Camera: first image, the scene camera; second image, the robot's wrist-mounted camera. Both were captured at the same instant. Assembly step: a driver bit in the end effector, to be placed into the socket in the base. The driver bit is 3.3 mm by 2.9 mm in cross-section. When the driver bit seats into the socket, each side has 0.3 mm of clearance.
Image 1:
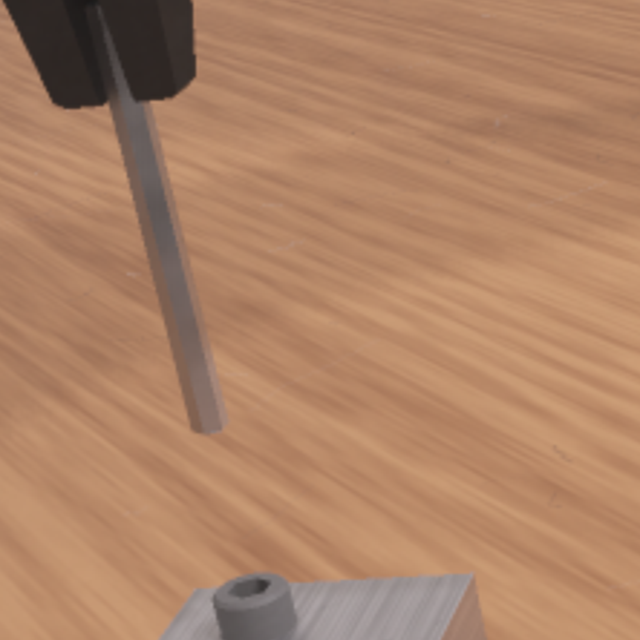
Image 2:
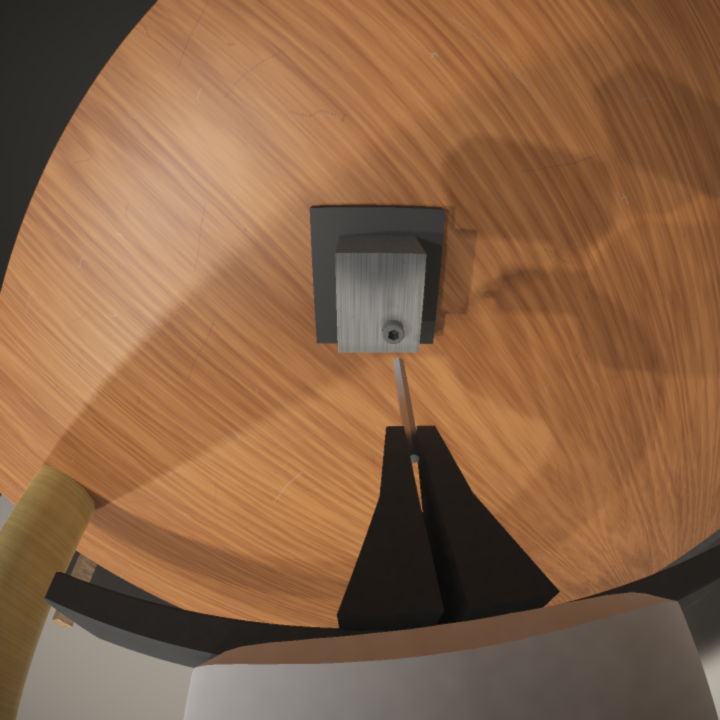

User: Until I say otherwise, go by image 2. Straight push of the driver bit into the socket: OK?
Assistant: Yes. It's lined up and straight, so slide it straight in.
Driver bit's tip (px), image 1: (210, 428)
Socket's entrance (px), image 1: (249, 588)
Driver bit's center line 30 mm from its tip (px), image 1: (125, 86)
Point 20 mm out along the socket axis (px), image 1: (198, 381)
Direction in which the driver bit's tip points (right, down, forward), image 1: [0.14, 0.88, 0.46]
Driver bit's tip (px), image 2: (398, 361)
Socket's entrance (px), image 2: (393, 335)
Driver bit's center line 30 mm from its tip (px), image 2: (409, 435)
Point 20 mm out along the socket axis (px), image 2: (399, 369)
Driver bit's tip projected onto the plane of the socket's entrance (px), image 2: (393, 335)
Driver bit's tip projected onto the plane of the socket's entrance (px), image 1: (250, 586)
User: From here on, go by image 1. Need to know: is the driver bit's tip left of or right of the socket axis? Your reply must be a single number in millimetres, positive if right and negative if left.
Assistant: 0.1
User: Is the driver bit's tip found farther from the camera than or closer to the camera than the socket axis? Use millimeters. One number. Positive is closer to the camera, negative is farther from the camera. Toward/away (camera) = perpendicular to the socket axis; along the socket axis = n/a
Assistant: -0.2
